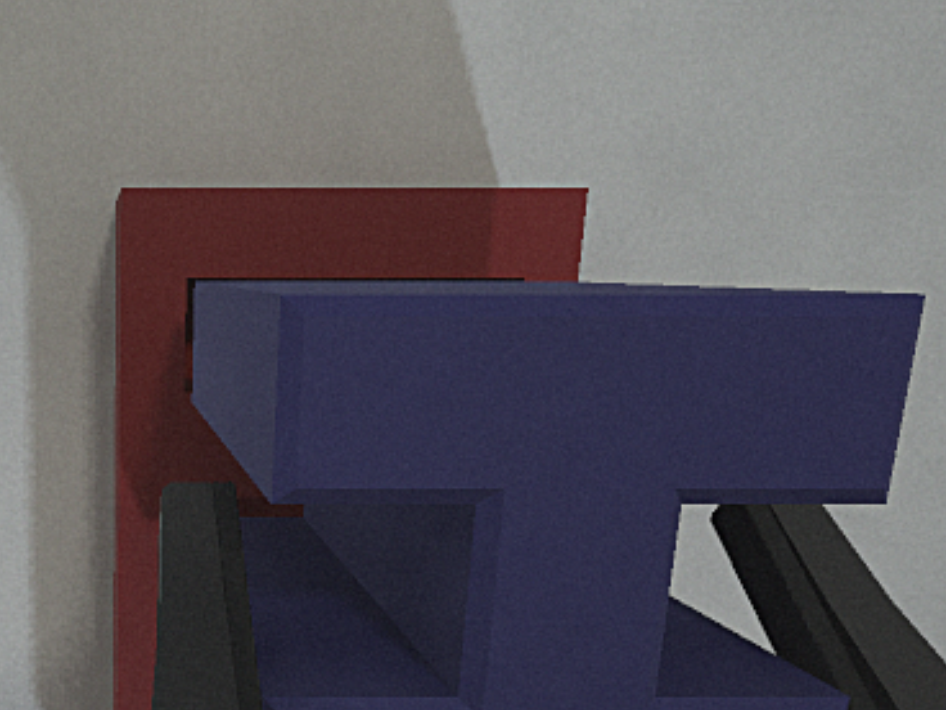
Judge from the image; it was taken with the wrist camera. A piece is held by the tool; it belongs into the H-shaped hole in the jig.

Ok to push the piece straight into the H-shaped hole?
Yes. It's lined up and straight, so guide it straight in.
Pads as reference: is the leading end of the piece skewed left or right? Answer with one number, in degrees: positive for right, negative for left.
0
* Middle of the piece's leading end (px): (361, 458)
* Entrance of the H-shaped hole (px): (345, 445)
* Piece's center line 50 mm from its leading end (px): (550, 591)
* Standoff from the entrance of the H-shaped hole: 0.008 m
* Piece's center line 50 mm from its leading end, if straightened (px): (546, 591)
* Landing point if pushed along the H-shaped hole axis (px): (344, 446)
